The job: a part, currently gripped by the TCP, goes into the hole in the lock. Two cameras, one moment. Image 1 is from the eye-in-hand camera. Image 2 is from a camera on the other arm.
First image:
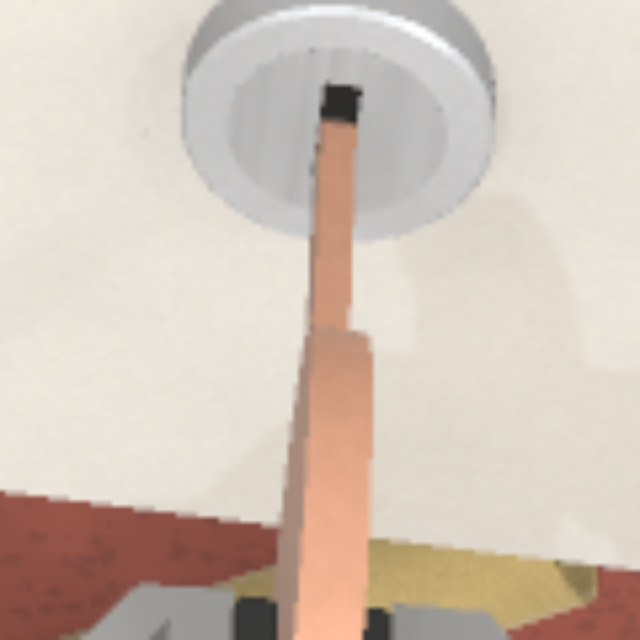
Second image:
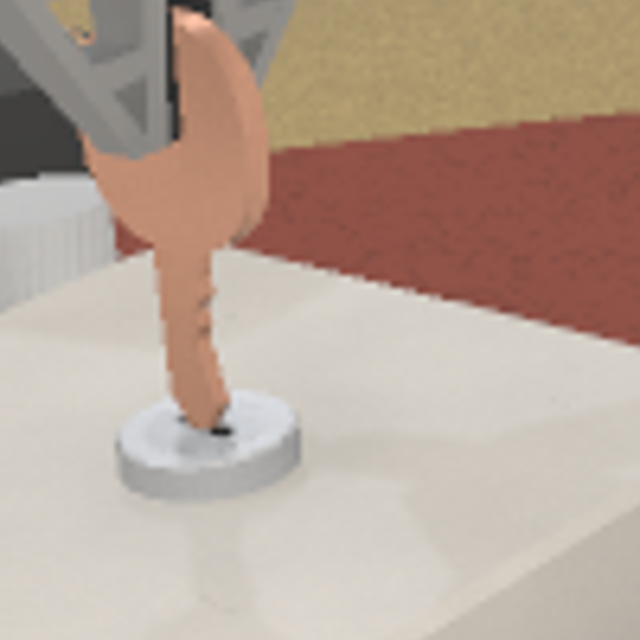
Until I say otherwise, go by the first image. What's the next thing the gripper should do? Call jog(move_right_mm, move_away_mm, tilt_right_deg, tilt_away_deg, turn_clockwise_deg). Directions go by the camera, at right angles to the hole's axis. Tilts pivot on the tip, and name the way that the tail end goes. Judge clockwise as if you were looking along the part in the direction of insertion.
jog(0.1, 0.0, 0, 0, 0)
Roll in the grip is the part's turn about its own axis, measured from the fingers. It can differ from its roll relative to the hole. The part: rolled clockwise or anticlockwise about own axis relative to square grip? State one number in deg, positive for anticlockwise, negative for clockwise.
-4
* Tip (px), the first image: (334, 134)
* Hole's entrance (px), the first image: (336, 132)
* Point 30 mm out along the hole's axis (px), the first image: (316, 579)
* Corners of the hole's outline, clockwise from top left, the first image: (324, 82), (362, 87), (348, 181), (311, 176)
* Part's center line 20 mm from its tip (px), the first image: (322, 411)
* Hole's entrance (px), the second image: (206, 425)
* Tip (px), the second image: (205, 424)
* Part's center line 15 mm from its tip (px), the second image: (188, 289)
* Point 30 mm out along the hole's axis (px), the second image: (173, 148)
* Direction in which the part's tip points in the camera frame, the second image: [0.02, 0.89, 0.46]
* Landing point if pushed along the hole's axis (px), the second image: (205, 426)
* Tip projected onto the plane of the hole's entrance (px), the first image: (334, 132)
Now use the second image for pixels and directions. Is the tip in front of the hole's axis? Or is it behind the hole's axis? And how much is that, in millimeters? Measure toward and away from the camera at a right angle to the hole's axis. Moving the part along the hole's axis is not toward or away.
0.1 mm in front
